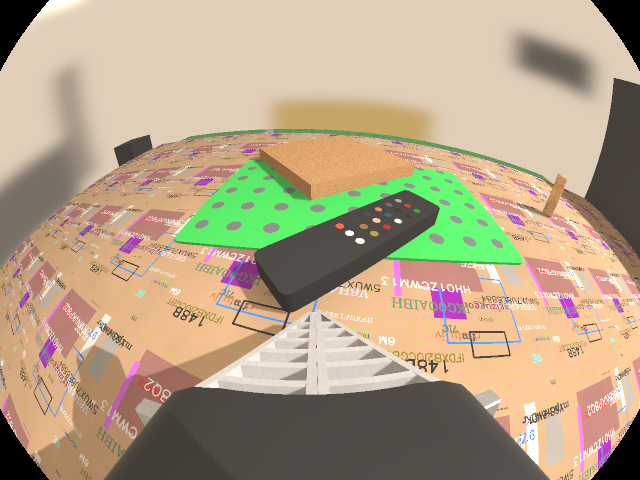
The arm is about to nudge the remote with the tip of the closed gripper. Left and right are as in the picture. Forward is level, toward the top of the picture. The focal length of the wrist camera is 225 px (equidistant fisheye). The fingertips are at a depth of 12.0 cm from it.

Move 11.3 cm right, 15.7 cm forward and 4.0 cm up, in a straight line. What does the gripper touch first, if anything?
Nothing

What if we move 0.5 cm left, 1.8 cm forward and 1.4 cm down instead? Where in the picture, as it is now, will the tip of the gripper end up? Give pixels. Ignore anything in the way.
[309, 309]

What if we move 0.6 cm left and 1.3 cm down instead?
[305, 333]

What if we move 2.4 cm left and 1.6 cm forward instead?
[276, 299]

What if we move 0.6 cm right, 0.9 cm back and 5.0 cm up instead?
[330, 275]
